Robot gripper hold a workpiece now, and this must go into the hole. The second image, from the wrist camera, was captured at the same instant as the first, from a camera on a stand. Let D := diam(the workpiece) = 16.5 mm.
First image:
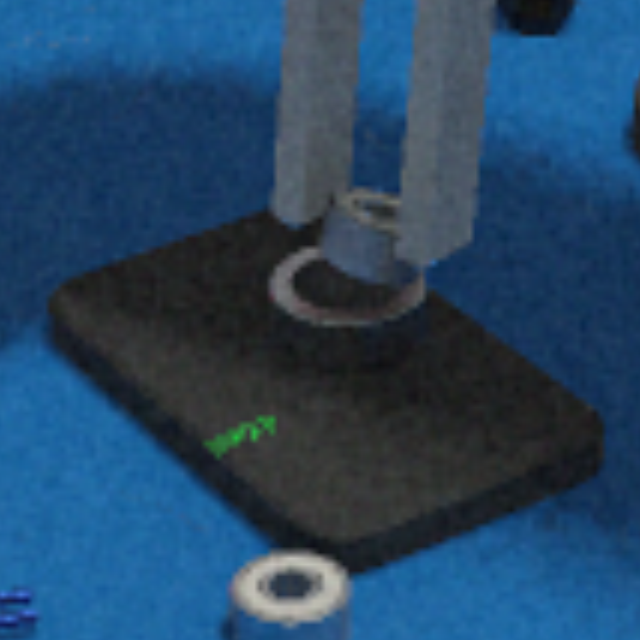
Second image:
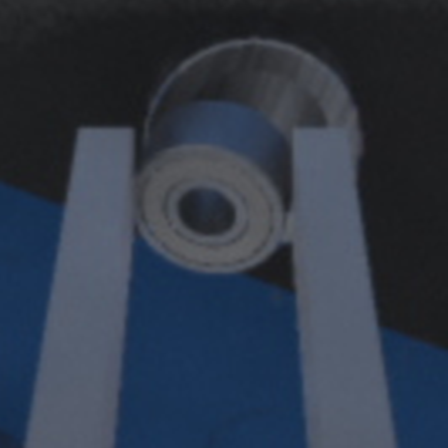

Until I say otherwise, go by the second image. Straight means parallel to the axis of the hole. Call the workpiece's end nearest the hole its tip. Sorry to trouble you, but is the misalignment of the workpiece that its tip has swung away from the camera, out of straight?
No

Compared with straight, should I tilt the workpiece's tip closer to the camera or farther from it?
Farther from the camera.

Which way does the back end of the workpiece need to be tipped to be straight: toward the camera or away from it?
The back end needs to be tipped toward the camera.

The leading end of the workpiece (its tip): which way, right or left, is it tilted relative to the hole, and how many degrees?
Right, 11.1°

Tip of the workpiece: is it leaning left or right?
Right.

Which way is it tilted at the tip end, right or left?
right

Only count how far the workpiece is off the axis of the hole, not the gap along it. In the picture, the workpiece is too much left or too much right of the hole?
Too much left
